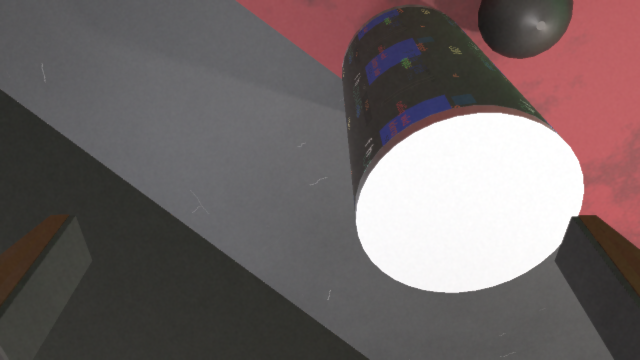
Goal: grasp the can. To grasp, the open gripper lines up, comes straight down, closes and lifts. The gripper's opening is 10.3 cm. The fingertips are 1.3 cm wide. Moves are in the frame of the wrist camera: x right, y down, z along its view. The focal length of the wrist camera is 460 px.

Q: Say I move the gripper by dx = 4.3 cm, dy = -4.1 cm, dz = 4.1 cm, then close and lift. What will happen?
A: It slips out as the fingers close.
